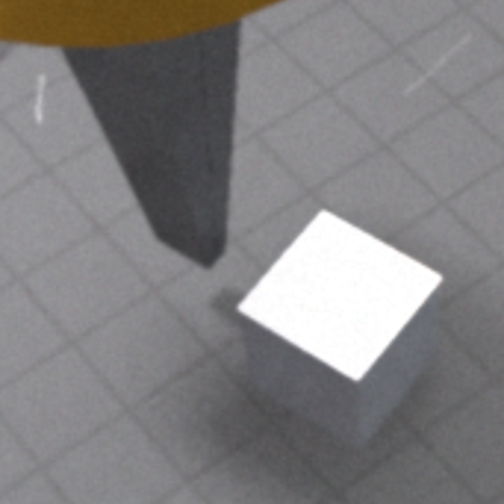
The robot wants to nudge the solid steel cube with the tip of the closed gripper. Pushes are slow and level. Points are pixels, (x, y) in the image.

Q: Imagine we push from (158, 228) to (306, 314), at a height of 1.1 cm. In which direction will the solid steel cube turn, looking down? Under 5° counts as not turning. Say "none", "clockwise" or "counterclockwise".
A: none
